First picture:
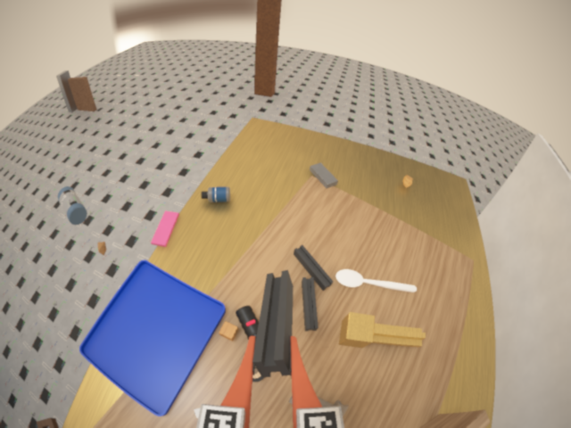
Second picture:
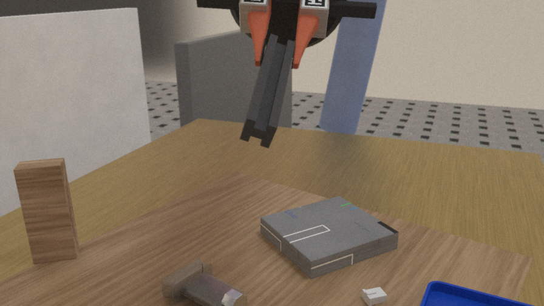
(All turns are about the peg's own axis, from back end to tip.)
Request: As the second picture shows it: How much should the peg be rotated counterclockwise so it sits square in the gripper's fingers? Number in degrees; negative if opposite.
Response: 16
